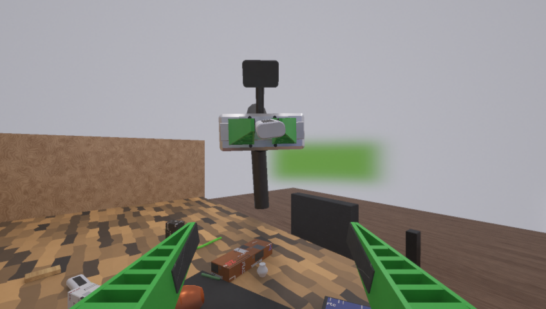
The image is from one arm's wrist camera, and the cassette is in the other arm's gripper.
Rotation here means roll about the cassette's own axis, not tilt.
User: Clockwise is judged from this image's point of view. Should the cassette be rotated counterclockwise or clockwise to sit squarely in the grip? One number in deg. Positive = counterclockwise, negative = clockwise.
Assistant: -7
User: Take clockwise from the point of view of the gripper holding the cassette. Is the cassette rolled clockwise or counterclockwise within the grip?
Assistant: Clockwise
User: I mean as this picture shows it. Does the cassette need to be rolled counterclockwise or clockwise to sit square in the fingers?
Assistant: Clockwise
